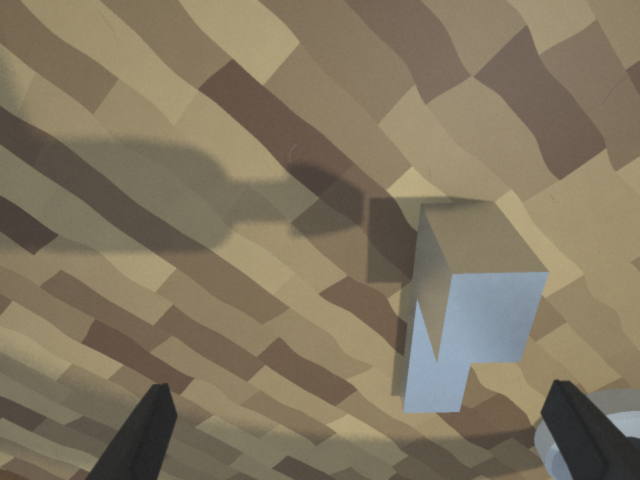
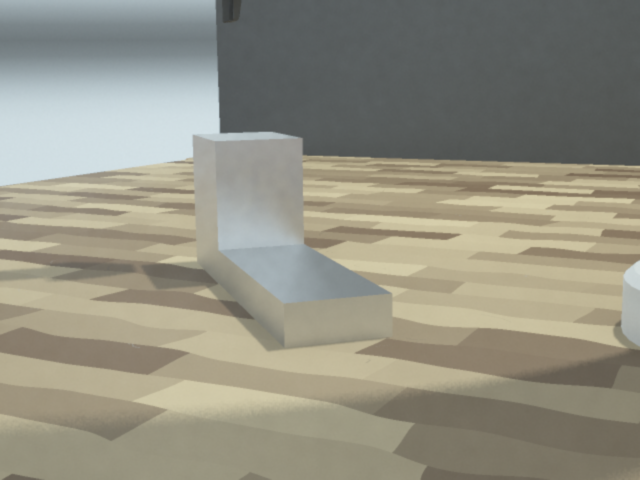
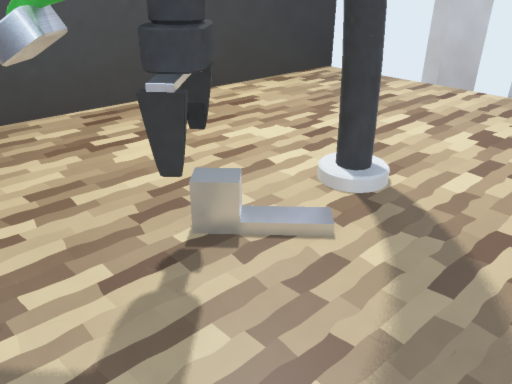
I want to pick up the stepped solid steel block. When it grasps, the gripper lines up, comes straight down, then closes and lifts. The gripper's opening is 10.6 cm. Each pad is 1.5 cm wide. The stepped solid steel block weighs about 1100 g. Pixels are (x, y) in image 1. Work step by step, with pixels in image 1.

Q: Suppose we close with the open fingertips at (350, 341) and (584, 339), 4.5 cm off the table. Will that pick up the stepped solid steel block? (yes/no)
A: Way in: clear.
The fingers overlap it by 1.2 cm from their tips.
Width at the pads: 3.5 cm
Once gripped, the pads press on it head-on.
Weight: about 1100 g
Center of mass: (455, 306), 0.1 cm horizontally from the middle of where it's gripped
The pads can hold that.
Answer: yes
